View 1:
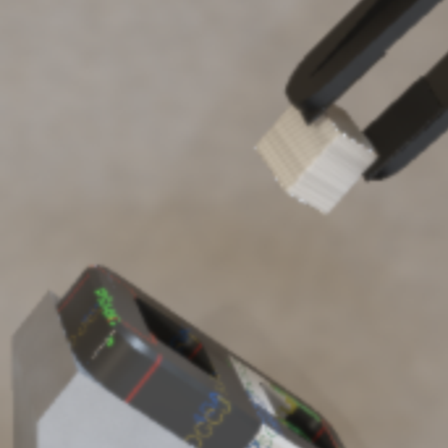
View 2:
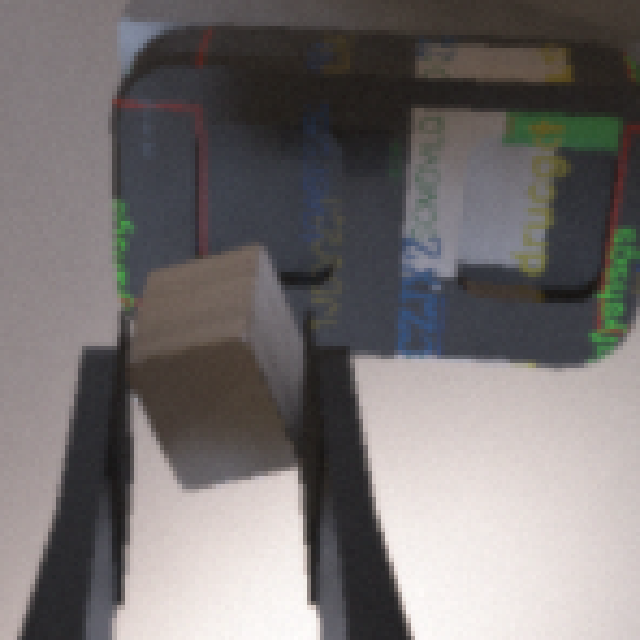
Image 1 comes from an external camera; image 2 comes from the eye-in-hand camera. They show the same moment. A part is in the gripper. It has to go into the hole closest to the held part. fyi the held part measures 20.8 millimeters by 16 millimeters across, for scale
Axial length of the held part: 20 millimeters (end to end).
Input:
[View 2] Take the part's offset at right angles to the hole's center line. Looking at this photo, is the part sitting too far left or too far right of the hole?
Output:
It's sitting too far left.
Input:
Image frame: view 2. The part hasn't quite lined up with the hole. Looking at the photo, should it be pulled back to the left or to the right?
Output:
It should be pulled back to the right.
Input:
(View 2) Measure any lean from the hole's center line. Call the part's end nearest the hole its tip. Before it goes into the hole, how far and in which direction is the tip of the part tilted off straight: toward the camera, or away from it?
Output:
5.6° toward the camera
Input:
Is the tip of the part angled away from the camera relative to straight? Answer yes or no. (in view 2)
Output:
no
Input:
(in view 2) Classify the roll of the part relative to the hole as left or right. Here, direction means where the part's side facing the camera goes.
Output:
Left
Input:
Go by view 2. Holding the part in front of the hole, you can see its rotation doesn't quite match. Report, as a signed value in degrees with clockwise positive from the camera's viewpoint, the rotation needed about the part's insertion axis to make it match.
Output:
+20.1 degrees
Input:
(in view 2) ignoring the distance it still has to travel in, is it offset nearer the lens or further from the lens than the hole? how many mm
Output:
nearer the lens, 5 mm
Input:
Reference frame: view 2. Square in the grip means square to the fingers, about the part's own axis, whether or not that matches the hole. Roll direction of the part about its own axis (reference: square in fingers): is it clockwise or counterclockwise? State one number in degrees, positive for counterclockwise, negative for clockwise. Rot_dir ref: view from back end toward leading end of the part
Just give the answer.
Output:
20.6
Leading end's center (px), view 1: (290, 181)
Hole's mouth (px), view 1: (175, 337)
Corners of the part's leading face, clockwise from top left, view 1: (252, 145), (294, 169), (328, 216), (286, 193)
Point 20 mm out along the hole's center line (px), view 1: (224, 276)
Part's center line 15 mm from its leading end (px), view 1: (328, 137)
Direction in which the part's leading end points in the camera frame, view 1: [-0.64, 0.74, 0.20]
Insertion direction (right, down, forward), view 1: [-0.62, 0.77, 0.11]
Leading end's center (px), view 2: (231, 322)
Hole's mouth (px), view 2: (265, 207)
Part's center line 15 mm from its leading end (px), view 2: (217, 390)
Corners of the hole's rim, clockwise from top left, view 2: (193, 121), (342, 128), (334, 290), (194, 282)
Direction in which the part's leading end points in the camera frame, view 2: [0.12, -0.59, 0.80]
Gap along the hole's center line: 48 mm
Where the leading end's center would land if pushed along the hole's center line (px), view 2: (265, 175)
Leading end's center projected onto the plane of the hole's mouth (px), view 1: (171, 328)
